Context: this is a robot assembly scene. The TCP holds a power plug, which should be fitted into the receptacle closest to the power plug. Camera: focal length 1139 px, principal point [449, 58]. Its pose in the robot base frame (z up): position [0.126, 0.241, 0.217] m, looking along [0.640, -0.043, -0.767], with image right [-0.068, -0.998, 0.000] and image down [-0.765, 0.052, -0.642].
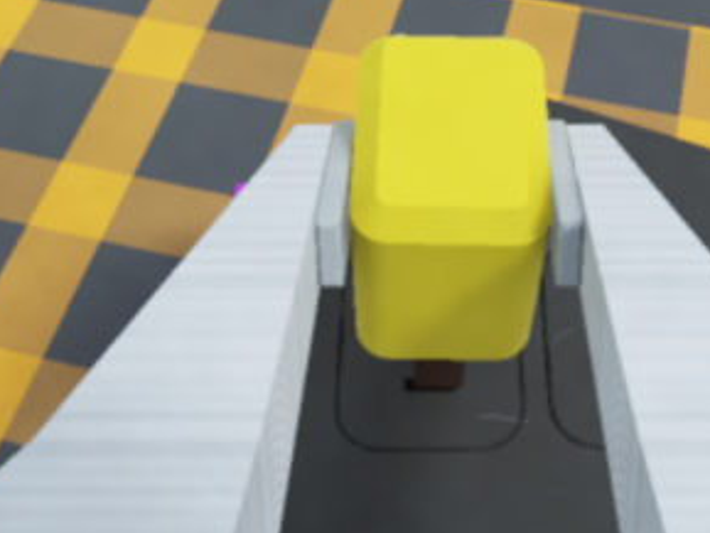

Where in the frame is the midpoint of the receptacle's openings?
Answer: [429, 339]

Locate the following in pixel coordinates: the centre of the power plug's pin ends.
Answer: [438, 337]

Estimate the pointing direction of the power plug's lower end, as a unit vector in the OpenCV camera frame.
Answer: [-0.04, 0.63, 0.77]

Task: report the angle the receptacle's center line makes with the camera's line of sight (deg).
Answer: 26.1

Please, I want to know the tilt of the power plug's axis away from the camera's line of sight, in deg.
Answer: 25.7

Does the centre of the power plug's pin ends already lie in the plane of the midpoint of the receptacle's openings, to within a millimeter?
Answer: Yes

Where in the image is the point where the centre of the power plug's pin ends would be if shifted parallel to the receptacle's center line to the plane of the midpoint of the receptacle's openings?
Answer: [438, 338]

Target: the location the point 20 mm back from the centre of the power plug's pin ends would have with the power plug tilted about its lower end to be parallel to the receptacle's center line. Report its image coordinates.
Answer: [437, 262]

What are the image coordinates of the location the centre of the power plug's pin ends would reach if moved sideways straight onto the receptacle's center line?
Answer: [429, 338]

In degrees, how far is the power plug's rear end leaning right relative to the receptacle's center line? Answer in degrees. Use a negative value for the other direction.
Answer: 2.1

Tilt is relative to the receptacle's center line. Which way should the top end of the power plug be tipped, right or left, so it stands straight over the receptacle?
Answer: It should be tipped left.

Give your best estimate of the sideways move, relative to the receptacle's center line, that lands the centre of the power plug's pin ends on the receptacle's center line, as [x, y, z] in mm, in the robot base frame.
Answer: [0.0, 1.1, 0.0]

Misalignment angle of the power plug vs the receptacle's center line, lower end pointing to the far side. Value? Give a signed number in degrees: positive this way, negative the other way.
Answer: 0.6

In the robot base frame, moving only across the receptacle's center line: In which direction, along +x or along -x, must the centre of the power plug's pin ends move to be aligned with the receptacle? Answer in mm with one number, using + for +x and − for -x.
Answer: 0.0

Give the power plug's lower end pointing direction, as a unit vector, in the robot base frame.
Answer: [0.01, 0.04, -1.00]
